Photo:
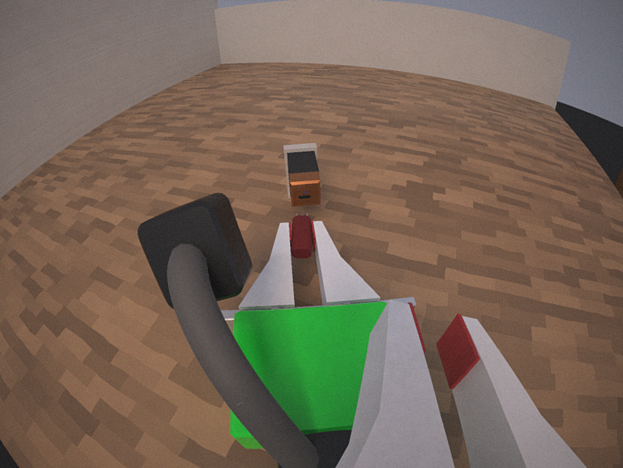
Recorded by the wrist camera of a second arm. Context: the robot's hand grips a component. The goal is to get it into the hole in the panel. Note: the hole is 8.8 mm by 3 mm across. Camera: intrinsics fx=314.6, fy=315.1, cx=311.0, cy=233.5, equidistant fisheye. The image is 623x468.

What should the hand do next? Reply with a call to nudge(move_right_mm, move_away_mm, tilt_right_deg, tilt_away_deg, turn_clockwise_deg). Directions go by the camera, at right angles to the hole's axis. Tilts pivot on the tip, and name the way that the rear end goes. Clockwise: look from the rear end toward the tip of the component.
nudge(3.3, -2.1, 4, 4, -3)
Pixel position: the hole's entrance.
[304, 196]
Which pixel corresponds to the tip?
[301, 214]
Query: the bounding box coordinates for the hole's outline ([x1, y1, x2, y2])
[298, 194, 310, 198]
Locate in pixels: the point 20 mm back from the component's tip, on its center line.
[301, 231]
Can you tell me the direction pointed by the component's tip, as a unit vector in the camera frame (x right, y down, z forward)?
[-0.02, -0.62, 0.79]
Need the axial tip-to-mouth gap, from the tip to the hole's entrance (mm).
17 mm
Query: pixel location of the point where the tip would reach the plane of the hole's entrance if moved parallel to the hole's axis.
[300, 199]
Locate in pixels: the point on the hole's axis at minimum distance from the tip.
[306, 211]
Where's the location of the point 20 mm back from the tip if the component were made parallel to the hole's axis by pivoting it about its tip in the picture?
[304, 233]
